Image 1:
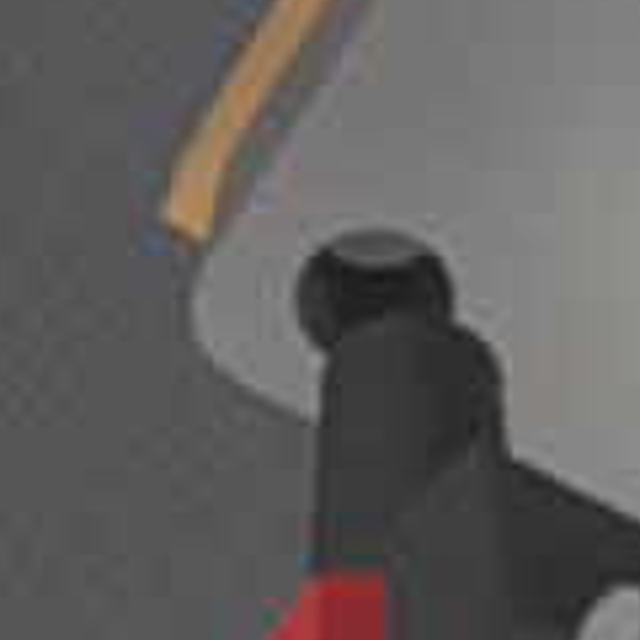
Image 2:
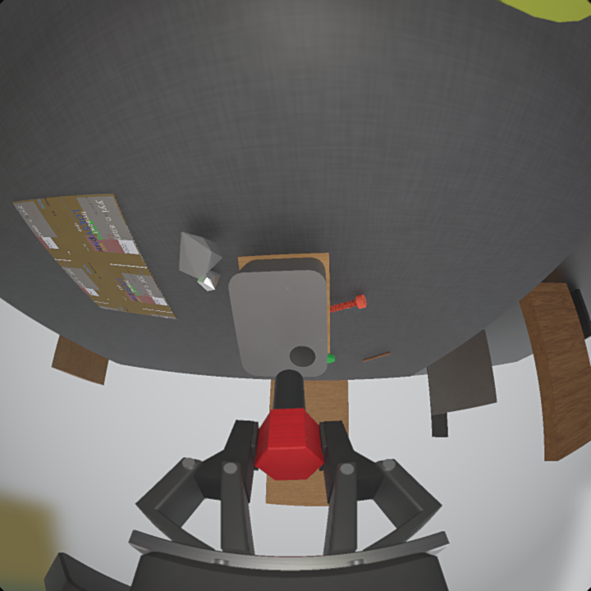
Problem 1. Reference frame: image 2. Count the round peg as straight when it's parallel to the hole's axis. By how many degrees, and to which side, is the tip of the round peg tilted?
6° to the left
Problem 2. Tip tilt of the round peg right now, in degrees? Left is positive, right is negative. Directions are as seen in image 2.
+6°
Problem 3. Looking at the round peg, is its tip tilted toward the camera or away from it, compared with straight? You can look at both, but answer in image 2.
away
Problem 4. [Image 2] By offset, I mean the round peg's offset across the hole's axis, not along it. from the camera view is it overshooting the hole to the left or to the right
to the left
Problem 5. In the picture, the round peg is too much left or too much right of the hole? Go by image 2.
Too much left
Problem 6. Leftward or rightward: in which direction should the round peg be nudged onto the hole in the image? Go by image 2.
Rightward
